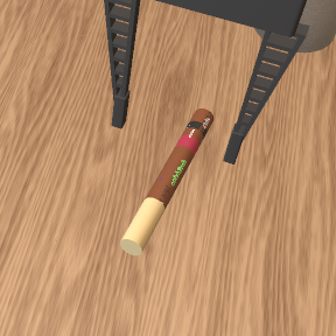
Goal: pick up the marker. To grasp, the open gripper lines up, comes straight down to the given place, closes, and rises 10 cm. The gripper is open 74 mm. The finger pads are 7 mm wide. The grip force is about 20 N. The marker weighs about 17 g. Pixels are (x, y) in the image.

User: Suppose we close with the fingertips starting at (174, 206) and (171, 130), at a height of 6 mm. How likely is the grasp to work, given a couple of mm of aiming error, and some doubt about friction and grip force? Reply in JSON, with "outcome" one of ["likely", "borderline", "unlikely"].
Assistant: {"outcome": "borderline"}
